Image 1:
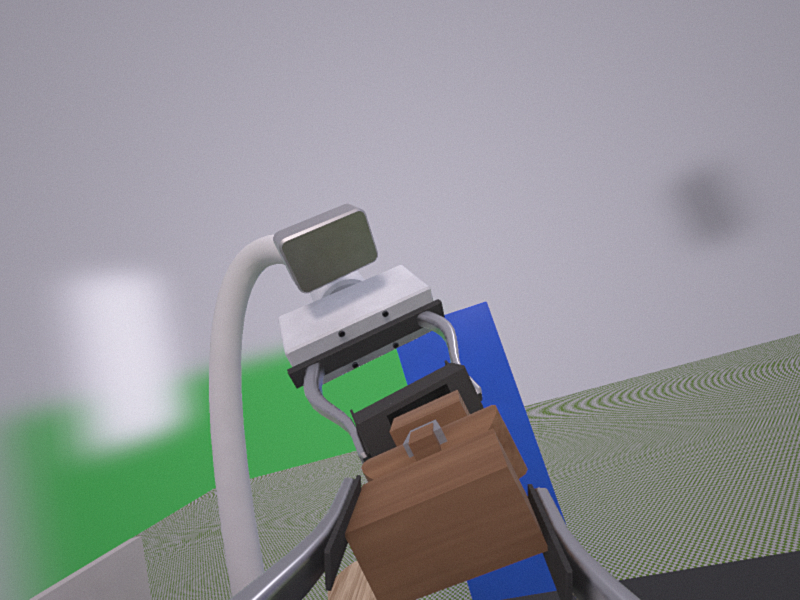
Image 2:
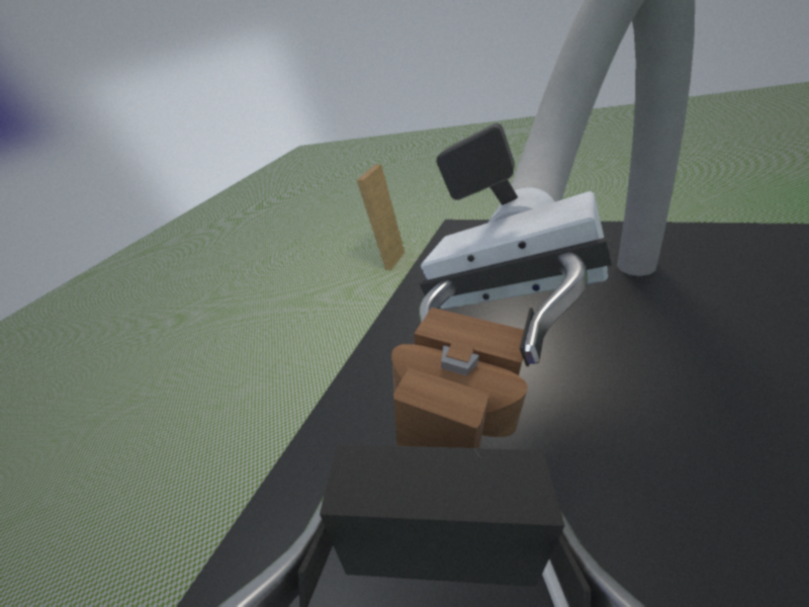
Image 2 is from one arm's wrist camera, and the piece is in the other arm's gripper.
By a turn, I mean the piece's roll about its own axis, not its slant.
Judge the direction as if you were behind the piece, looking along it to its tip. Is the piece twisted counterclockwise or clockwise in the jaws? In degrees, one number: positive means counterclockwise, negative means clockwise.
+26
